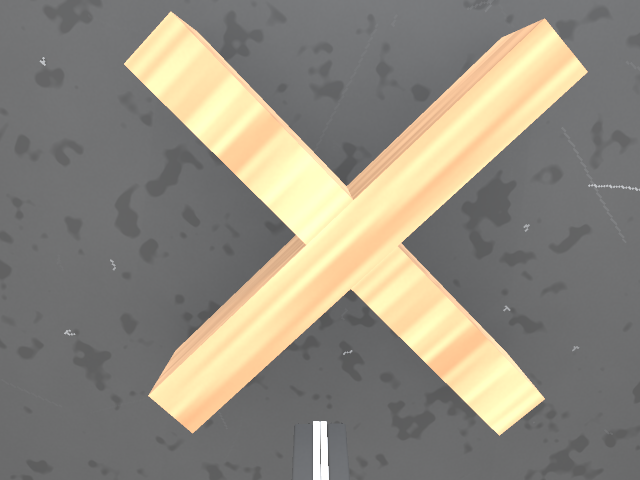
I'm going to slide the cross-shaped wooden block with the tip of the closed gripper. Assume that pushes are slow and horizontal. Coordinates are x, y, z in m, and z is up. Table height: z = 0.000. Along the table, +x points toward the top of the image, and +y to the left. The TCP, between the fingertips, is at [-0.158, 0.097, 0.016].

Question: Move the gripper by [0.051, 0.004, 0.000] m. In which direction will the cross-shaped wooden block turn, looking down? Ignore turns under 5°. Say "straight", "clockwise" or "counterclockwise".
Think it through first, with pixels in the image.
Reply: The push goes from [320, 435] to [302, 245].
In the image, it goes mostly up.
The center of mass is at [348, 233]. Projected to the push's height, it's at [349, 237].
The push's line passes left of the center of mass.
Pushing up, left of the center of mass, turns it clockwise.
Answer: clockwise
